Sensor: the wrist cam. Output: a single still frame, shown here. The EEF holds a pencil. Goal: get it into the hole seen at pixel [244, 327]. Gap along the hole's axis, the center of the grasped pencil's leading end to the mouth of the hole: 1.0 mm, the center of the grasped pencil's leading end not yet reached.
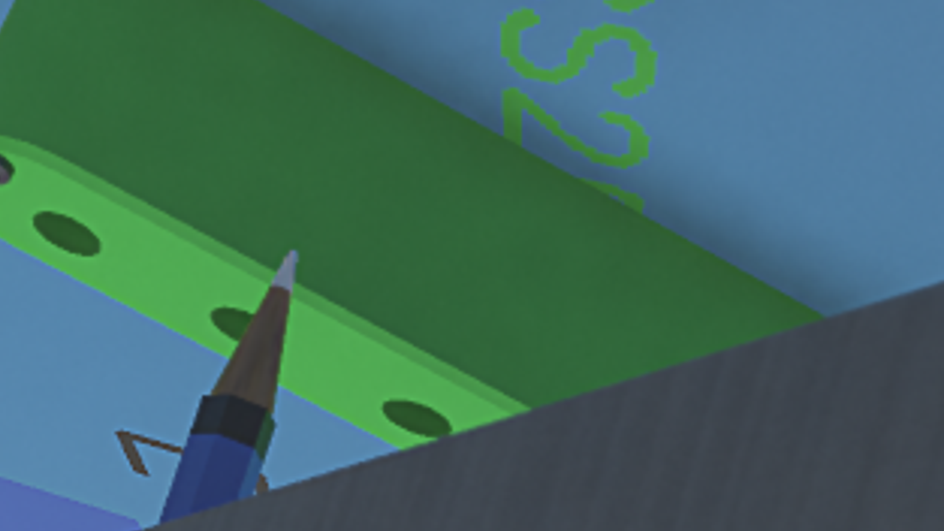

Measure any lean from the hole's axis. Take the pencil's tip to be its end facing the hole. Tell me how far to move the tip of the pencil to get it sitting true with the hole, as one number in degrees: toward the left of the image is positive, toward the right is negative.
-4.7°

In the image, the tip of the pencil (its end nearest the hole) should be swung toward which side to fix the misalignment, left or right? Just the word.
right

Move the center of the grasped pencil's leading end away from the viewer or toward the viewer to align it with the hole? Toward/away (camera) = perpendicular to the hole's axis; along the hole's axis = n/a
away

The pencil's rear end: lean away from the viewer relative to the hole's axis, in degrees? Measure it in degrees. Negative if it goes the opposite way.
2.7

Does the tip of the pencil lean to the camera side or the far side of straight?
It leans to the camera side, by 2.7°.
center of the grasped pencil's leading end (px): (293, 252)
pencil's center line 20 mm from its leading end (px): (227, 446)
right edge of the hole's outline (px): (278, 342)
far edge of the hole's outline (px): (238, 342)
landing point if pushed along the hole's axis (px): (297, 242)
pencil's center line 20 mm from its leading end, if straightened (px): (211, 436)
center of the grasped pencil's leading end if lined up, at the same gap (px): (240, 336)
